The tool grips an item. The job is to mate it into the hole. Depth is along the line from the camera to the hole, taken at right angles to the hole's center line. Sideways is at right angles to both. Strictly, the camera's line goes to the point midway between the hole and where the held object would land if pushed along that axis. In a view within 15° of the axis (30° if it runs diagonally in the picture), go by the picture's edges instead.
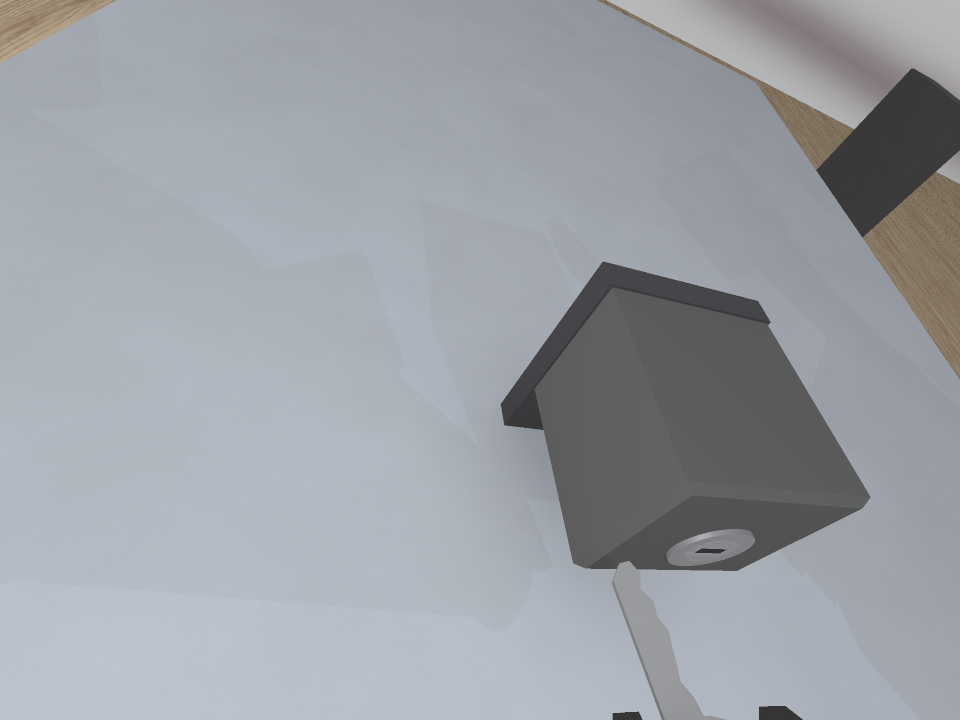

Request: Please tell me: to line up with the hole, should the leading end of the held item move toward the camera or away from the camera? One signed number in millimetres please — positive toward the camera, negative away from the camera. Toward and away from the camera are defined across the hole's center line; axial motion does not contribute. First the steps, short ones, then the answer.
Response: Leading end at x=623, y=563, hole at x=710, y=550
Gap along the axis ≈ 4.4 mm
Pushed straight in, it lands at x=617, y=543
Its miss has a component of 29.1 px toward the camera
Scale that way ≈ 1.35 px/mm
Offset = 29.1 / 1.35 = 21.6 mm
=> -21.6
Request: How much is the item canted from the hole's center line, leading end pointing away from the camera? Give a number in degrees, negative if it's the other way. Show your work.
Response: If it were straight, the item would be seen about 74° from end-on
It's seen about 78° from end-on
Its back end leans 78 - 74 = 4° away from the camera, so its leading end points toward the camera
=> -4
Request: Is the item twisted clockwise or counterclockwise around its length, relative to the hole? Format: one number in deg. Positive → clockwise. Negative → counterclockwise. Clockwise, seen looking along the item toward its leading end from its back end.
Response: -23
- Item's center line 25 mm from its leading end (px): x=675, y=696
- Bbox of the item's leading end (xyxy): [617, 560, 629, 566]
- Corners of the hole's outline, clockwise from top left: x=694, y=552, x=701, y=548, x=727, y=549, x=719, y=553
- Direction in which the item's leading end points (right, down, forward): [-0.24, -0.79, 0.57]
